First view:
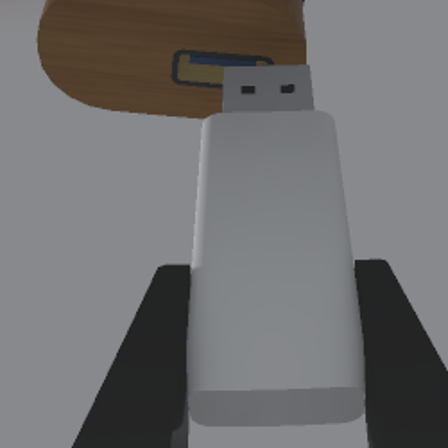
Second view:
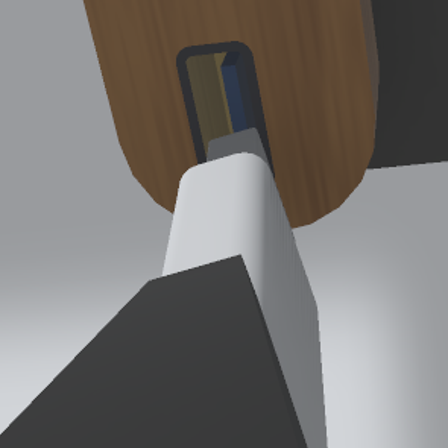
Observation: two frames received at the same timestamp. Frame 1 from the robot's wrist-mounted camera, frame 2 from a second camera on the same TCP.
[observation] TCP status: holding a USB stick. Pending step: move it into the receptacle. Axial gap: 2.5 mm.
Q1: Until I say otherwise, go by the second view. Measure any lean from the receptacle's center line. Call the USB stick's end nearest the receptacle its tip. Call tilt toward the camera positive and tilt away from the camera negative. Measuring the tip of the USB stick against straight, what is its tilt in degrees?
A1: -5°
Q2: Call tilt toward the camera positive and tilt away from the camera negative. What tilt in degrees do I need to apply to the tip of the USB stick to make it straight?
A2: +5°
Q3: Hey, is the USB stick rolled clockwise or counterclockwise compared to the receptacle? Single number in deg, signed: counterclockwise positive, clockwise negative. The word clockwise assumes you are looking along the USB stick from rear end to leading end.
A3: 8
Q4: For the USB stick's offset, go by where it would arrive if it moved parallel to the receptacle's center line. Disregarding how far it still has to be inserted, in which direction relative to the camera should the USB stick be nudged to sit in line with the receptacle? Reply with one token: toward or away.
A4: toward
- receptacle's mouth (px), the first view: (222, 70)
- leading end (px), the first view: (267, 77)
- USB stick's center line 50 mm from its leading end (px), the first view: (276, 381)
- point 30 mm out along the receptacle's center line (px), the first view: (219, 240)
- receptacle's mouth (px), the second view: (226, 120)
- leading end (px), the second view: (253, 191)
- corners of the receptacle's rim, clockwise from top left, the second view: (184, 56), (241, 50), (266, 180), (212, 185)
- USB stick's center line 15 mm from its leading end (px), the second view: (250, 265)
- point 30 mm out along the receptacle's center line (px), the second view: (162, 285)
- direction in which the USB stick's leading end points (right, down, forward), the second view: [-0.07, -0.46, 0.89]
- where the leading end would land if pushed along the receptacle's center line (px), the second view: (256, 180)
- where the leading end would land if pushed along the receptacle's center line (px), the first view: (266, 65)
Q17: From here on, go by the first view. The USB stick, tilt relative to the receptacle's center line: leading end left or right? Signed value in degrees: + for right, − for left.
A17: 1
